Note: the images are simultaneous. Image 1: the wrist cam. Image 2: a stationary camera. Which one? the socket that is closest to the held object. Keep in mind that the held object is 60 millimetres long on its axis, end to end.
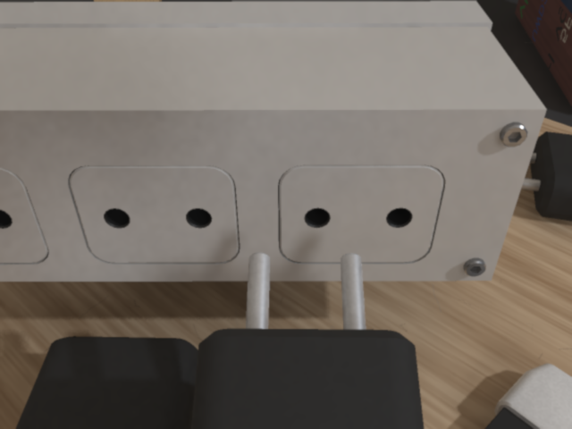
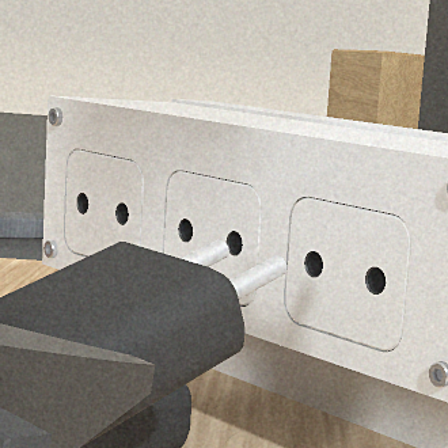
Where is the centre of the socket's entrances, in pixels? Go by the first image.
(358, 218)
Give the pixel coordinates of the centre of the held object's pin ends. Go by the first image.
(305, 256)
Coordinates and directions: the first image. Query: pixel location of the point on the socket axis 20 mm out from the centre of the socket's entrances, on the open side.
(367, 280)
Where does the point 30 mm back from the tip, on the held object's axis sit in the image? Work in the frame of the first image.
(306, 404)
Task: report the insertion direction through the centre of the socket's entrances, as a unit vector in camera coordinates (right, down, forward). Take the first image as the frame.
[0.00, -0.64, 0.77]
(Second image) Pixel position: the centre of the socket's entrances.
(343, 272)
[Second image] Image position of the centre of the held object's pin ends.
(252, 255)
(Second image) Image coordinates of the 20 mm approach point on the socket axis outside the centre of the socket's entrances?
(275, 279)
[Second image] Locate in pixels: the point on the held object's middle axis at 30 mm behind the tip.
(137, 316)
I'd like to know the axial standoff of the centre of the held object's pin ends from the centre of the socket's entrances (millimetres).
15.4 mm
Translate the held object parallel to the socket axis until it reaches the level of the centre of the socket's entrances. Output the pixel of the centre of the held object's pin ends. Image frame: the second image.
(304, 251)
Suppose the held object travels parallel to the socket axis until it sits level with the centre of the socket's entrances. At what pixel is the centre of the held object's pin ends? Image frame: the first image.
(303, 209)
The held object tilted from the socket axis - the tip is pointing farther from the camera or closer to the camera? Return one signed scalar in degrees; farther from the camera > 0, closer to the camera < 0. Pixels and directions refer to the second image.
-6
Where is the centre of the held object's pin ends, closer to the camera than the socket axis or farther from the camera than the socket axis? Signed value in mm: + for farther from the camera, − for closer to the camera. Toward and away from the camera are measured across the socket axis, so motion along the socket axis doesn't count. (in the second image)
11.8
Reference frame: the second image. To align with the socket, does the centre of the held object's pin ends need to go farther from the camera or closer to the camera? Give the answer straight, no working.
Closer
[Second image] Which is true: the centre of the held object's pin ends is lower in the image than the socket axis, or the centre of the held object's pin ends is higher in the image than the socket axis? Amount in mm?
Higher, 5.6 mm
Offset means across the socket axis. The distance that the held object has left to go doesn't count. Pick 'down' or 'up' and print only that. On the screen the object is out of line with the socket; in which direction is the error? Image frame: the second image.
up
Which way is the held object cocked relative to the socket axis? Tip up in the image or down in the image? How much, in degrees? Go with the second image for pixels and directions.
Up, 19°
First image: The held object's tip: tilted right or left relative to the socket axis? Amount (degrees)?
Right, 3°
